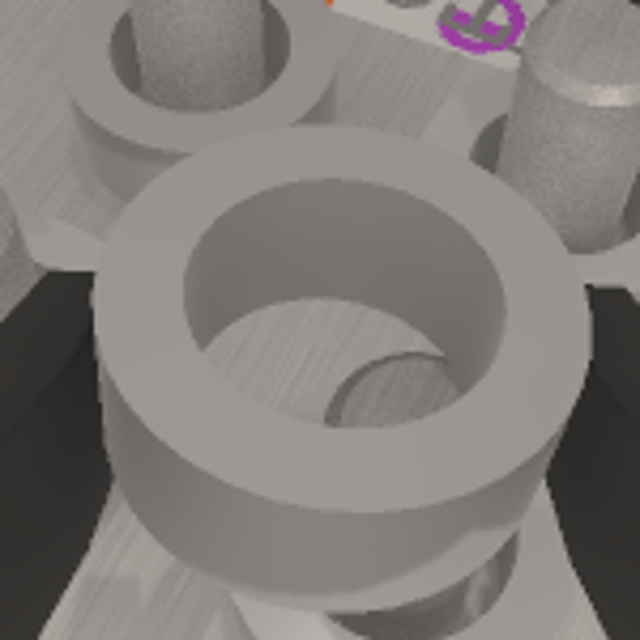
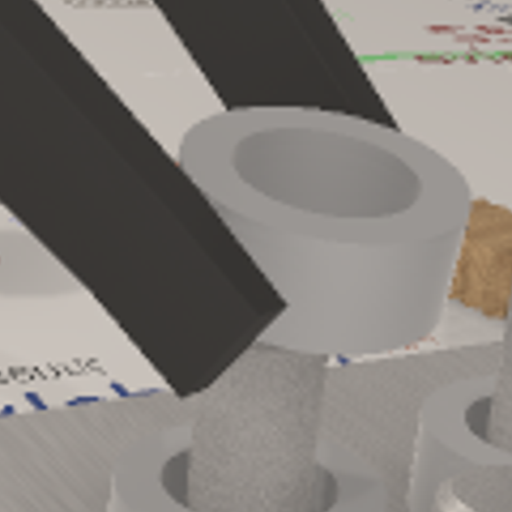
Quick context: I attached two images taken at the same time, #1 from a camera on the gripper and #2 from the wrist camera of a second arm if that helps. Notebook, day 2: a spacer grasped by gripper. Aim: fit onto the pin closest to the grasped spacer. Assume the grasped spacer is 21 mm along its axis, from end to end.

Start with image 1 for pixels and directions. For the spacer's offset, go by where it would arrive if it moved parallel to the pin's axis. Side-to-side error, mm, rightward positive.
-10.6 mm
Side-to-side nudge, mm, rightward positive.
10.6 mm
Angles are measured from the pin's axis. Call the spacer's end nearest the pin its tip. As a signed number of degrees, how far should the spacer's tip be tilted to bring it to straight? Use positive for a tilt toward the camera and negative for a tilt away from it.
-8°
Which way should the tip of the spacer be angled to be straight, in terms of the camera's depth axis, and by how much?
Away from the camera, 8°
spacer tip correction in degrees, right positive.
4
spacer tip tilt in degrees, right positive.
-4
